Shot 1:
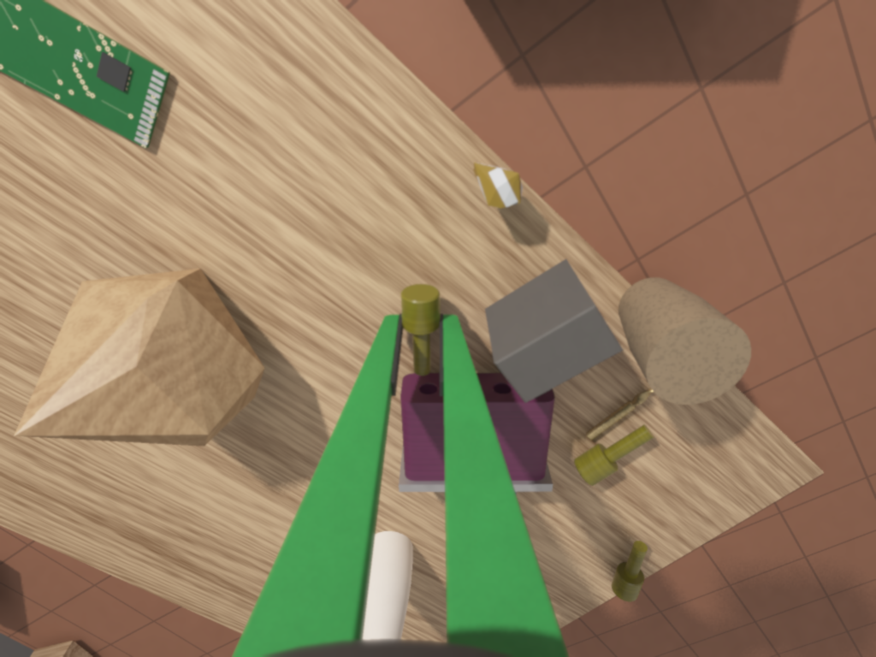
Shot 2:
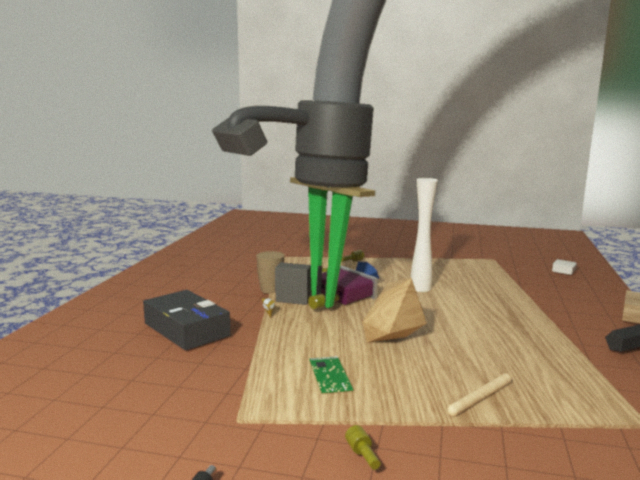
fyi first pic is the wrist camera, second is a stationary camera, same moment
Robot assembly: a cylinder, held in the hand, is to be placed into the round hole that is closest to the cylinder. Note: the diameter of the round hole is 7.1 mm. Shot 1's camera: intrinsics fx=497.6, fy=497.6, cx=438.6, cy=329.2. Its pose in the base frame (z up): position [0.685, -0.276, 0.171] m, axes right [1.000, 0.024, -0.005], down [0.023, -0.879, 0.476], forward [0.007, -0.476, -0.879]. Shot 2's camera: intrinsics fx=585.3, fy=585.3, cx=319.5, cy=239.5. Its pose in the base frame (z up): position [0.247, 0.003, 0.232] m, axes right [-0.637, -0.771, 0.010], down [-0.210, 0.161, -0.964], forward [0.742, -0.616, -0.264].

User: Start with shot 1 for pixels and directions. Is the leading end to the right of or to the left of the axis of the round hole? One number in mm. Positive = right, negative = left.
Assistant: -2.3

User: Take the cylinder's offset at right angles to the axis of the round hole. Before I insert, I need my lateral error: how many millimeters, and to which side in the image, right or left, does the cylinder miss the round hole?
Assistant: 2.3 mm, left

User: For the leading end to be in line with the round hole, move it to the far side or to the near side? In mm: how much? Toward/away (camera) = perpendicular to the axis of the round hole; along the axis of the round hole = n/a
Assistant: 2.2 mm to the near side

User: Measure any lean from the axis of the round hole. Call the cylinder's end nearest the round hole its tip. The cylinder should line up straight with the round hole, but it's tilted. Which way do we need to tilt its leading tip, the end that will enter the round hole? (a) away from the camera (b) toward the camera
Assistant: b

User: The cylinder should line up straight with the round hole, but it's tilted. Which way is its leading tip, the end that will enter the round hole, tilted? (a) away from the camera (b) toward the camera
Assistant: a

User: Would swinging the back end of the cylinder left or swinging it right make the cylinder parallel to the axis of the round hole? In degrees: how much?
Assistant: 0°
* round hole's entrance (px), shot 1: (428, 388)
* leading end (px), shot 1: (422, 370)
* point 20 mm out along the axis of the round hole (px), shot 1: (427, 343)
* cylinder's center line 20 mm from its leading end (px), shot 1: (421, 326)
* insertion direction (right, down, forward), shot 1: [0.01, 0.88, 0.48]
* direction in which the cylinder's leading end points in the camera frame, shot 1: [0.00, 0.84, 0.54]
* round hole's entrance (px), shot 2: (340, 293)
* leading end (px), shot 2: (336, 297)
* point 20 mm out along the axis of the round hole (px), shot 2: (326, 297)
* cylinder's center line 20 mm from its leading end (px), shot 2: (322, 300)
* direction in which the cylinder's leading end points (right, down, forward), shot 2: [0.75, -0.09, 0.65]
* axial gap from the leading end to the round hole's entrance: 7.1 mm
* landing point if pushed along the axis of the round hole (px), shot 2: (341, 296)
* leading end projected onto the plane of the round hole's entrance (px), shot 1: (422, 385)

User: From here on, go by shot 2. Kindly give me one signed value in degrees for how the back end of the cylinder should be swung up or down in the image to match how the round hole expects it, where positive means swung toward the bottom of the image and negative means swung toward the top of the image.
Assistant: +4°

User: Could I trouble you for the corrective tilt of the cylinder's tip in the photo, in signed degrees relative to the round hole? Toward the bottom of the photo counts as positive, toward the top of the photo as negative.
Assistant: -4°

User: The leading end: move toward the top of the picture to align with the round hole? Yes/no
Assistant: yes
